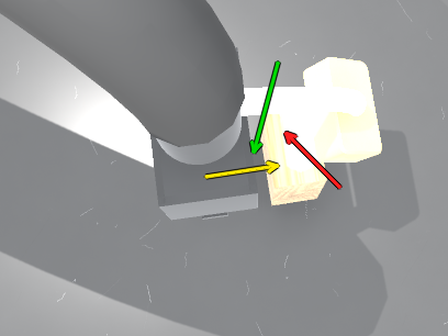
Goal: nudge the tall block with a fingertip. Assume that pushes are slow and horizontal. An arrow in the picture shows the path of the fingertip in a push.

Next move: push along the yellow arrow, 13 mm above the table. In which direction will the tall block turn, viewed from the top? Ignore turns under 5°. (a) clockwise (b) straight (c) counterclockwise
b

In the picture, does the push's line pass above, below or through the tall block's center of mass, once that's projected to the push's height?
Through it

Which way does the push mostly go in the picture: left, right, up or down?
right

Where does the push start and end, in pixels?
From (206, 176) to (277, 165)
